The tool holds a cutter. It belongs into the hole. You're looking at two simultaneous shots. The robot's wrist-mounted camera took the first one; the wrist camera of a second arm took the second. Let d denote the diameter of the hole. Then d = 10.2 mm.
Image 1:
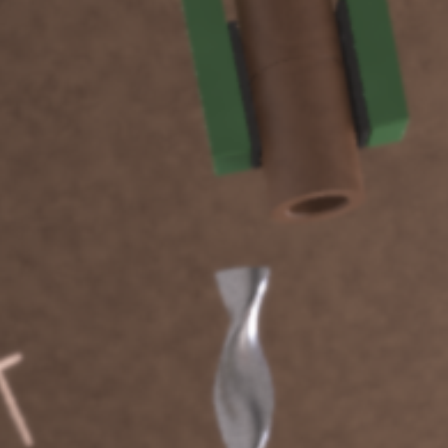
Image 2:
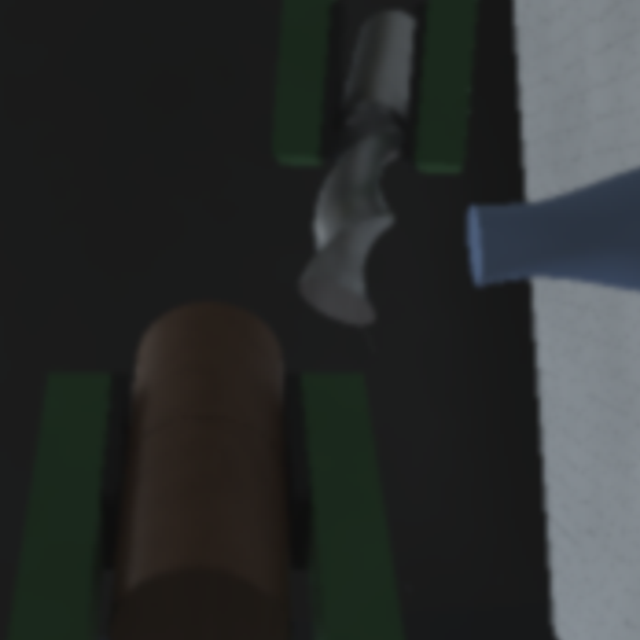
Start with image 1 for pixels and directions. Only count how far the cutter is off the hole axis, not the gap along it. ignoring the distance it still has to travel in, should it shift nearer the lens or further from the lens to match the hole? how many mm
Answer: further from the lens, 3.8 mm
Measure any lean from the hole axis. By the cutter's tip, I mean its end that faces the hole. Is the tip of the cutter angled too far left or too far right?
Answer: Too far right
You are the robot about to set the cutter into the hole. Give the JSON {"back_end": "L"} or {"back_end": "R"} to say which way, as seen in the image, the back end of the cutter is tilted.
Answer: {"back_end": "L"}
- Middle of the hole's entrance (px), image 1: (317,207)
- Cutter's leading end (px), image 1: (242,271)
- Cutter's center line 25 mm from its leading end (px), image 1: (244,419)
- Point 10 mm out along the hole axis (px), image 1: (327,264)
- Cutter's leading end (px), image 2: (337,301)
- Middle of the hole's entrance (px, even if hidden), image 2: (210,364)
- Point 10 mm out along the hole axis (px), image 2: (211,318)
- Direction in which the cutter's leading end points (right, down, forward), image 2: [-0.17, 0.57, -0.80]
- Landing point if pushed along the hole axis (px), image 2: (341,344)
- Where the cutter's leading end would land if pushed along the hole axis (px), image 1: (232,216)
